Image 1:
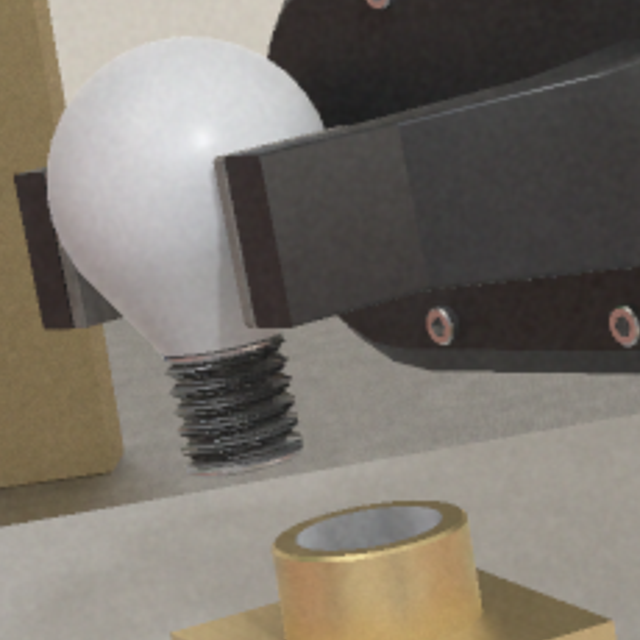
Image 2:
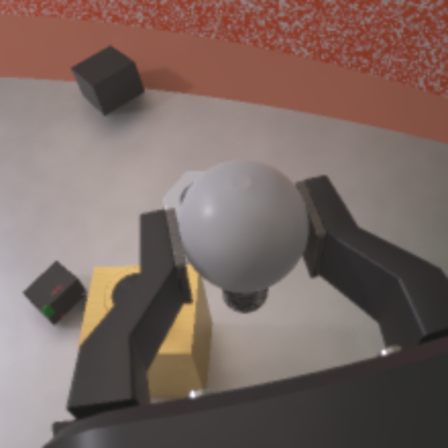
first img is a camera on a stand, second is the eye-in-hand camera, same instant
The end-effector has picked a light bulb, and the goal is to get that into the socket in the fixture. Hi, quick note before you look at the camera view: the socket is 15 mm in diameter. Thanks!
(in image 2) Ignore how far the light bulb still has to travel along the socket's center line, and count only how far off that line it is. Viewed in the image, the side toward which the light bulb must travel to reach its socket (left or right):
Left
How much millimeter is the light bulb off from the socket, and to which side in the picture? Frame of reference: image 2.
32.2 mm to the right
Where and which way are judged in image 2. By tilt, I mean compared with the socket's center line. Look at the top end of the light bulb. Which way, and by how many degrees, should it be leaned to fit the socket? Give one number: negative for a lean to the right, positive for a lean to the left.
+2.7°
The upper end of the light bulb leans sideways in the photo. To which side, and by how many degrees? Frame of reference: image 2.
Right, 2.7°
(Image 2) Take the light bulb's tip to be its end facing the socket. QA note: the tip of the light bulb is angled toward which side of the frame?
Left
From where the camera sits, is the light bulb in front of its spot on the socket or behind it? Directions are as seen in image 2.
in front
